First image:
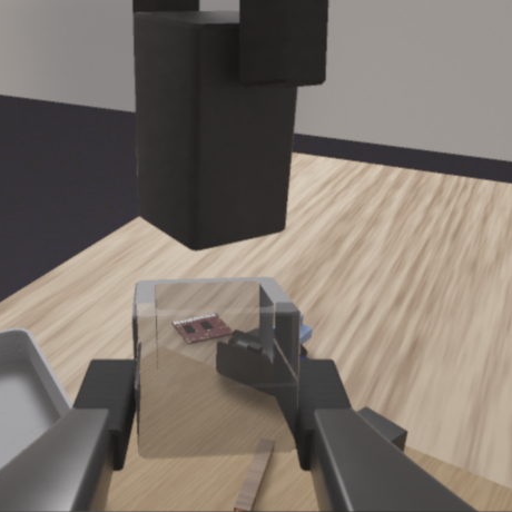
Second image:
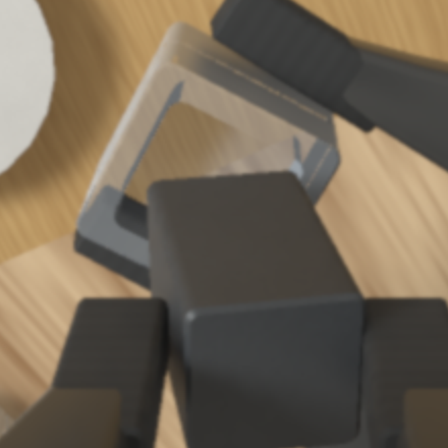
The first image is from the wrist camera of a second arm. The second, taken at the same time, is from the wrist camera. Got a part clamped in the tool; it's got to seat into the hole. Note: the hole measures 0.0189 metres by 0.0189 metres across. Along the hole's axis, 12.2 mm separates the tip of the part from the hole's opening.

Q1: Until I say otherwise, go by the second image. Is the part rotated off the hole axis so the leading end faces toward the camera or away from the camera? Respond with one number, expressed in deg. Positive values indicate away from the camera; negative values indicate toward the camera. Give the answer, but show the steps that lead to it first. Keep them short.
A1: Leading end at (223, 241)
30 mm back along its center line: (276, 381)
If it were straight, that would be at (213, 361)
The difference has a component of 17.5 px away from the camera
At about 9.13 px/mm, that's 17.5 / 9.13 = 1.9 mm
Its rear end leans asin(1.9 / 30) = 4° that way, so its leading end points toward the camera
=> -4
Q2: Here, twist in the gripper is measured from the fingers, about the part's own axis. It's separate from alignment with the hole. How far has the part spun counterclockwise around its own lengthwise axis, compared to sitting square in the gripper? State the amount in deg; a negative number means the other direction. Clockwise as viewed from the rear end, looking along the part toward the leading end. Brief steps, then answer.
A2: Across its leading end, its midline runs from (153, 247) to (292, 235)
Square in the fingers, that would run from (153, 248) to (292, 235)
So it's rolled about 1° clockwise
=> -1
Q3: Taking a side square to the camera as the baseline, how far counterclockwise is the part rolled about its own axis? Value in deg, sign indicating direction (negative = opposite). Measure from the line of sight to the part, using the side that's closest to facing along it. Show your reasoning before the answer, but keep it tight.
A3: Across its leading end, its midline runs from (153, 247) to (292, 235)
Square to the camera, that would run from (157, 266) to (289, 216)
So it's rolled about 18° clockwise
=> -18
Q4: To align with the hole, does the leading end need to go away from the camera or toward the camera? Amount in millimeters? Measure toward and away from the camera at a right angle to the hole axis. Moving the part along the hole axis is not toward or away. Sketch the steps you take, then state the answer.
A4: The second image: leading end at (223, 241), hole at (207, 193)
The first image: leading end at (210, 224), hole at (211, 294)
Let g be the gap along the axis, d the offset away from the second image's camera, and s the offset to the right in the second image
s ≈ 2.6 mm
In the second image it looks 5.4 mm out along the axis: 0.35 g + 0.94 d - 0.02 s = 5.4
In the first image it looks 11.2 mm out along the axis: 0.97 g - 0.11 d - 0.21 s = 11.2
Solving: g = 12.2 mm, d = 1.2 mm
=> Toward, 1.2 mm
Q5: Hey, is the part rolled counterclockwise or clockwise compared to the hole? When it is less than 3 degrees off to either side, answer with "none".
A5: Counterclockwise
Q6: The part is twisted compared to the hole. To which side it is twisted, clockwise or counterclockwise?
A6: Counterclockwise
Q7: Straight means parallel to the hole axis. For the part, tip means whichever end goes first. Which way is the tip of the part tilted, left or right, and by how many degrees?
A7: Left, 12 degrees
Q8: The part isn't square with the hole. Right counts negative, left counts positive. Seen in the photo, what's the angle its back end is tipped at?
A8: -12°
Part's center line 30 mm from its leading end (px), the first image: (216, 17)
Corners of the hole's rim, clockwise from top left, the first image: (155, 283), (257, 280), (275, 306), (155, 310)
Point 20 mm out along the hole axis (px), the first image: (209, 173)
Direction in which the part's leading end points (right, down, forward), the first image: [-0.03, 0.87, 0.50]
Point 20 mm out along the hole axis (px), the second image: (199, 255)
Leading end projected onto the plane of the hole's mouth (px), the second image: (226, 205)
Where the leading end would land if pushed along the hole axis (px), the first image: (211, 298)
